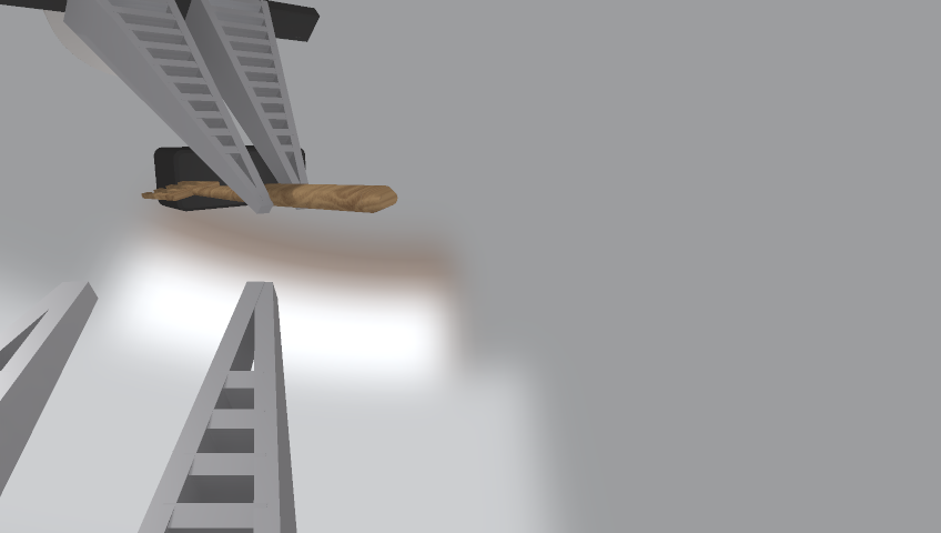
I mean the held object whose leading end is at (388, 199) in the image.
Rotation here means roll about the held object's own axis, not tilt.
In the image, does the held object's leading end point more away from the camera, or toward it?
toward

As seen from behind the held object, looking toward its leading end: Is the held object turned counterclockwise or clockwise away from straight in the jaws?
clockwise

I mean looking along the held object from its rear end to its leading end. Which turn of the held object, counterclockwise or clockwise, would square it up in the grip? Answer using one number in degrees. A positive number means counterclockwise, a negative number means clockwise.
14

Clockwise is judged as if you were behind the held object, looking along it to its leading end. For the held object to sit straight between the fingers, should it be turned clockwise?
no

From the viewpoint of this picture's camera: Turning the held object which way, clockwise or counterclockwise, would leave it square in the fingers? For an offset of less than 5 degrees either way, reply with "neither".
clockwise
